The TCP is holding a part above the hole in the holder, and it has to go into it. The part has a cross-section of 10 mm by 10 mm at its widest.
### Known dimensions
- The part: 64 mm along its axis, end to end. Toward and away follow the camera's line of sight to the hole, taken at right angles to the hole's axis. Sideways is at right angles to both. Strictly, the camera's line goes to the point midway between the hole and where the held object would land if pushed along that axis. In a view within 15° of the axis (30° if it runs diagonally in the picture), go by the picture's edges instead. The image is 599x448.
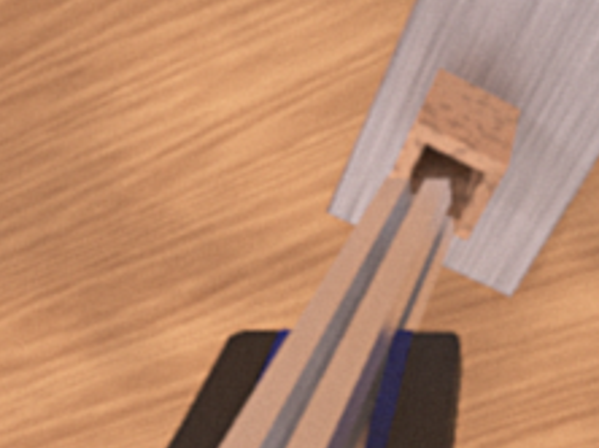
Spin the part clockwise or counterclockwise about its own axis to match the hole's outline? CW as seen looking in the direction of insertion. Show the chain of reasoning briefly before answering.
Across its tip, its midline runs from (389, 206) to (451, 208)
Matched to the hole, that would run from (391, 192) to (448, 222)
So it's rolled about 28° counterclockwise
Answer: Clockwise

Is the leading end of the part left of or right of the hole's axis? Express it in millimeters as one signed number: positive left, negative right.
2.2

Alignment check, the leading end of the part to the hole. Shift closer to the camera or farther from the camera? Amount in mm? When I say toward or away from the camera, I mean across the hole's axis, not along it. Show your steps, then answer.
Tip at (420, 207), hole at (442, 184)
Gap along the axis ≈ 16.0 mm
Pushed straight in, it lands at (436, 162)
Its miss has a component of 19.2 px closer to the camera
Scale that way ≈ 5.02 px/mm
Offset = 19.2 / 5.02 = 3.8 mm
Answer: 3.8 mm farther

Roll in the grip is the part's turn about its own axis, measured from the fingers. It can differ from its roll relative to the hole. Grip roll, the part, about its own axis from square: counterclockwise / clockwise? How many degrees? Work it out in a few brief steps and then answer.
Across its tip, its midline runs from (389, 206) to (451, 208)
Square in the fingers, that would run from (389, 206) to (451, 208)
So it's rolled about 0°
Answer: 0°

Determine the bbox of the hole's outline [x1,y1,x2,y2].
[400, 143, 485, 222]

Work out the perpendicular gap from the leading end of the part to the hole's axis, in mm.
4.4
